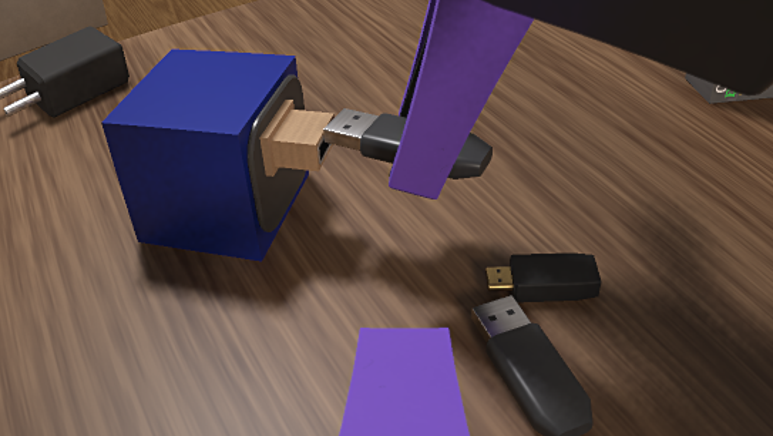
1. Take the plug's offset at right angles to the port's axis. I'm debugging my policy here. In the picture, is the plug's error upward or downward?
Upward
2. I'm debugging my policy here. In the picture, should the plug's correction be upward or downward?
Downward
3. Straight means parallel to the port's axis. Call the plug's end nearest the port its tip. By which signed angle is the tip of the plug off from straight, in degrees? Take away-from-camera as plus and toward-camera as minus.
+10°
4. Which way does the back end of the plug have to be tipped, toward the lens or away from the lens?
Away from the lens
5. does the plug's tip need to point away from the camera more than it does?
no
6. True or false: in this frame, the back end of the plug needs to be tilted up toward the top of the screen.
True
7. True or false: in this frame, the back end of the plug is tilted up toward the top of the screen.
False
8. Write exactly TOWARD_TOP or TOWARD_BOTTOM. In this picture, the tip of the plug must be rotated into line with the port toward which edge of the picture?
TOWARD_BOTTOM
